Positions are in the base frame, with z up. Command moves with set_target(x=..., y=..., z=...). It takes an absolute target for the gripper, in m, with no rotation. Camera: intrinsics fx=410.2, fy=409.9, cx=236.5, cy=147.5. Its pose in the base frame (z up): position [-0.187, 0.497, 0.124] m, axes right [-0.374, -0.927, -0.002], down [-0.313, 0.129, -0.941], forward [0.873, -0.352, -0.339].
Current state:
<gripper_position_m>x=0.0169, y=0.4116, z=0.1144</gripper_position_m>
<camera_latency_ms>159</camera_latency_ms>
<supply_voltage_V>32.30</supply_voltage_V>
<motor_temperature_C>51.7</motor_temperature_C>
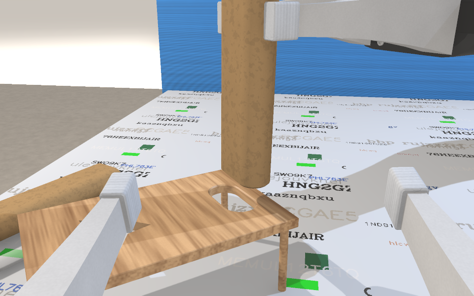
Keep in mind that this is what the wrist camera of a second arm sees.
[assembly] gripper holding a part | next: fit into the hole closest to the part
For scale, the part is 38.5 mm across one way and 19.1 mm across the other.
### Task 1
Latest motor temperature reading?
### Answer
51.7 C

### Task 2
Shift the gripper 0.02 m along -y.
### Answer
set_target(x=0.0169, y=0.3916, z=0.1144)
